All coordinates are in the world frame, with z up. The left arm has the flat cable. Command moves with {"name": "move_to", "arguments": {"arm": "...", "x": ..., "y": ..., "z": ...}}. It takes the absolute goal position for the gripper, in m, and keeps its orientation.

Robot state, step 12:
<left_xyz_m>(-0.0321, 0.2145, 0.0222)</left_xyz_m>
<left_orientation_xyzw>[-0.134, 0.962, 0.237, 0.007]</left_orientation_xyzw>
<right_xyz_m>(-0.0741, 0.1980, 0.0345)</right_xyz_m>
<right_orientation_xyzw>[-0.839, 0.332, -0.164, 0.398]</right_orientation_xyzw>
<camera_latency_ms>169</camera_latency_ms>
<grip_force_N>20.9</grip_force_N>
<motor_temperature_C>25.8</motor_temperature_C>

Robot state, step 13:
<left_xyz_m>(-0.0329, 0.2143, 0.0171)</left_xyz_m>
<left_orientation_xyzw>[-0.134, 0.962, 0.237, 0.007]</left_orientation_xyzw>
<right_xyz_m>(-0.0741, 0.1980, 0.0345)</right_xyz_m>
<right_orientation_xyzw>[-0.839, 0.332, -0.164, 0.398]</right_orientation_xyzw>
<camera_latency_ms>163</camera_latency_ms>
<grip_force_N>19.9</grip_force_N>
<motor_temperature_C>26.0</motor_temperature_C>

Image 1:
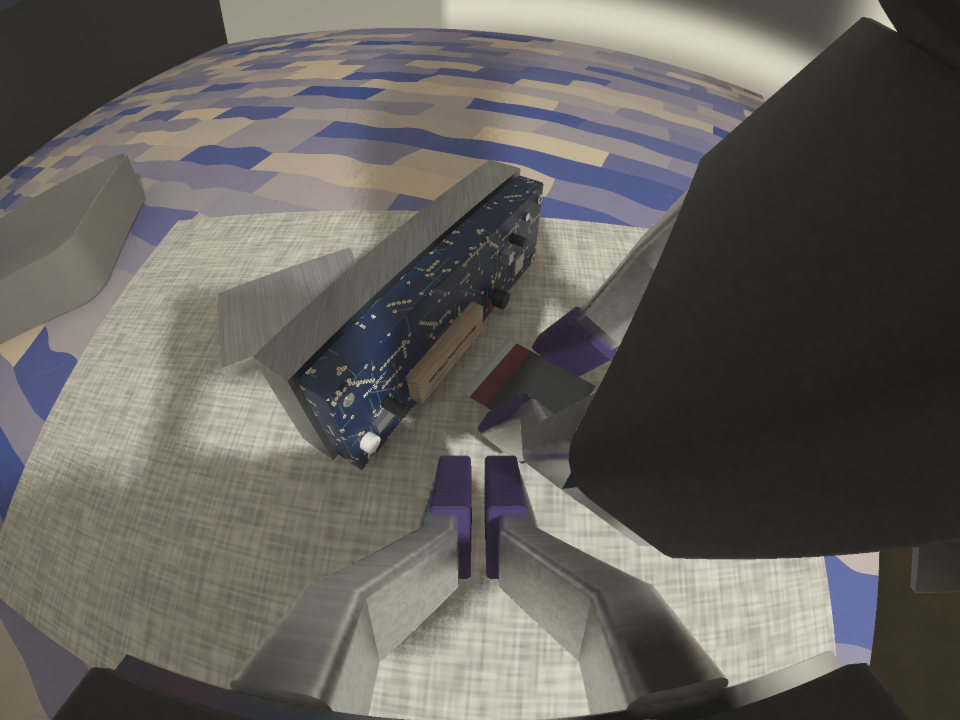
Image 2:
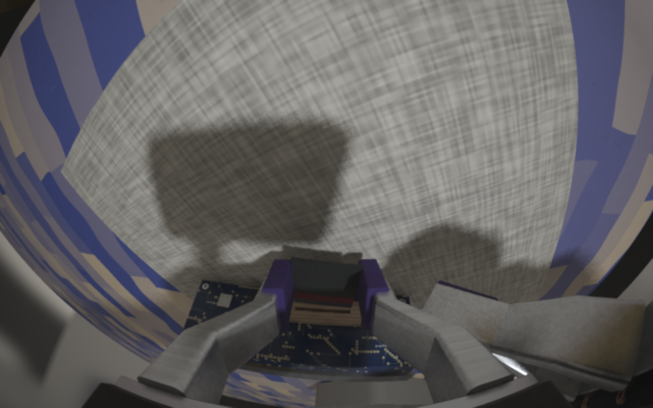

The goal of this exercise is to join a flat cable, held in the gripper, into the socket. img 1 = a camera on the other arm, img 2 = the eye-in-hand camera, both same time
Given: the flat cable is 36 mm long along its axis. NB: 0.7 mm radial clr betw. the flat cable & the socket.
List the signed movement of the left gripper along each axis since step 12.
(-0.0008, -0.0002, -0.0051)
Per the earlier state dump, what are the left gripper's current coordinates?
(-0.0329, 0.2143, 0.0171)
